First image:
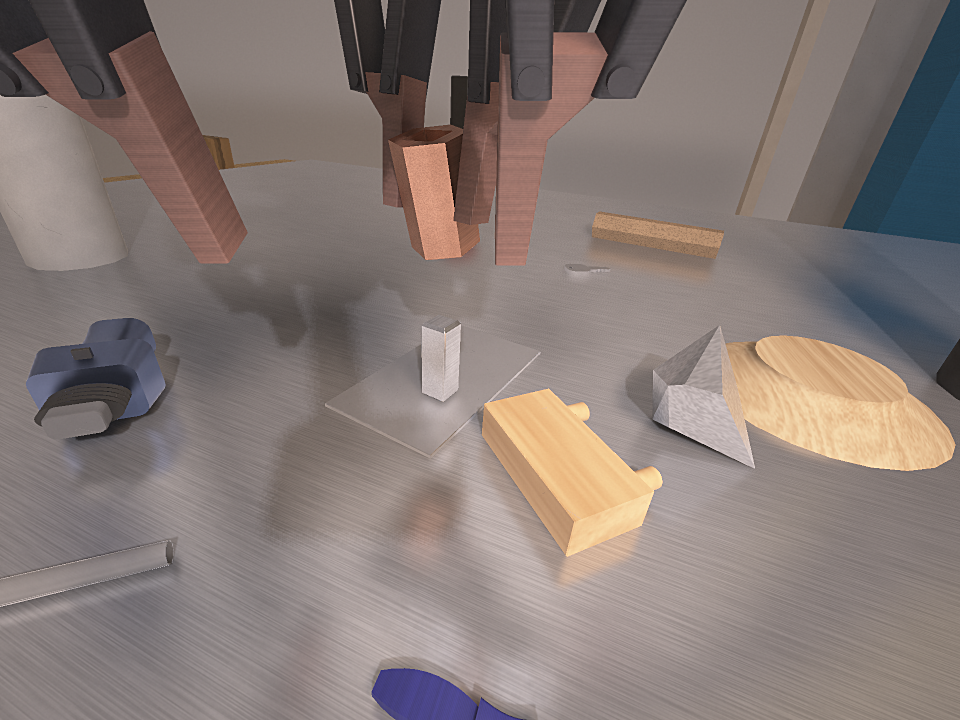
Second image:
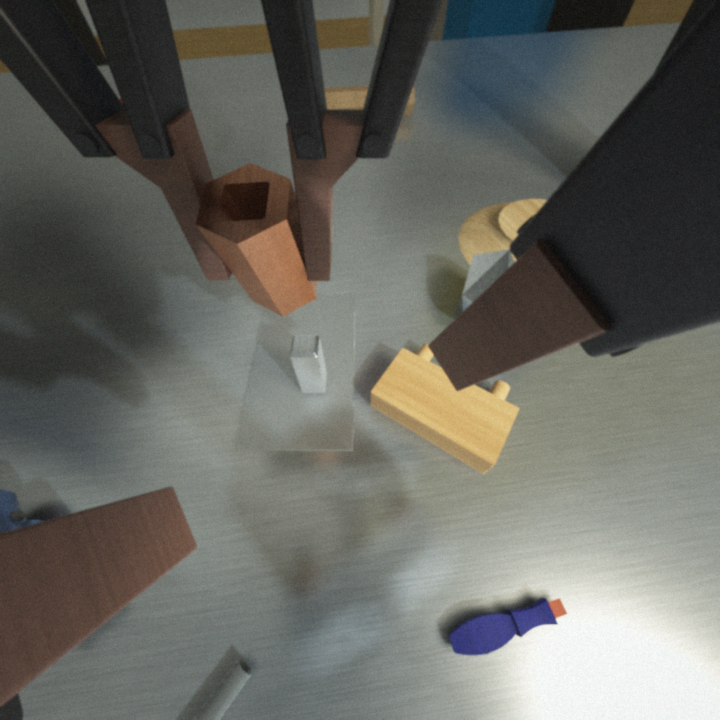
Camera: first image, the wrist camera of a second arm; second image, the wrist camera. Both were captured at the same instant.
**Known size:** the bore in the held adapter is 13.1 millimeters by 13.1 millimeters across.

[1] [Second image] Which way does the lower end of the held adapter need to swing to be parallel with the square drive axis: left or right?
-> Left
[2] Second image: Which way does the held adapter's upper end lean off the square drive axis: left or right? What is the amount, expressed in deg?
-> Left, 7 deg
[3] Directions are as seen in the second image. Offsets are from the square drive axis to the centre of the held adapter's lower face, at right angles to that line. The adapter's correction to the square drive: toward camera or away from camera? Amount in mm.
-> Toward camera, 6.7 mm.
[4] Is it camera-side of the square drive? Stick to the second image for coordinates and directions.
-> No.
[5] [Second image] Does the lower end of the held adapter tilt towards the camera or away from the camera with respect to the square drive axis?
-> Away
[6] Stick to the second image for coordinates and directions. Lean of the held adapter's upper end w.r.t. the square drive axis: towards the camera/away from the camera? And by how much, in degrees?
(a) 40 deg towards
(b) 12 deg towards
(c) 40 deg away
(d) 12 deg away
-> b
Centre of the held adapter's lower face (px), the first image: (445, 244)
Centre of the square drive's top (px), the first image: (441, 321)
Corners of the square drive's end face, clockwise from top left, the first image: (424, 322), (438, 314), (458, 320), (444, 329)
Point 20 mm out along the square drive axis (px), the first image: (442, 276)
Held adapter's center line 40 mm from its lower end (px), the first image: (428, 138)
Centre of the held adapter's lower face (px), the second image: (285, 284)
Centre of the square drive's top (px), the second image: (304, 344)
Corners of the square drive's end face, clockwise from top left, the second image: (294, 334), (316, 334), (314, 353), (291, 353)
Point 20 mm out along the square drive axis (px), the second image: (296, 315)
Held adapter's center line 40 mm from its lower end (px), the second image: (245, 203)
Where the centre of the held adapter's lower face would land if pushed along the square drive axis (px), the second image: (299, 333)
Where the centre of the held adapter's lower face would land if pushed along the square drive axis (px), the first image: (444, 314)
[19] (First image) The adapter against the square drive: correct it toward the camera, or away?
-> toward the camera
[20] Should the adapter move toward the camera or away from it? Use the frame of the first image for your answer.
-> toward
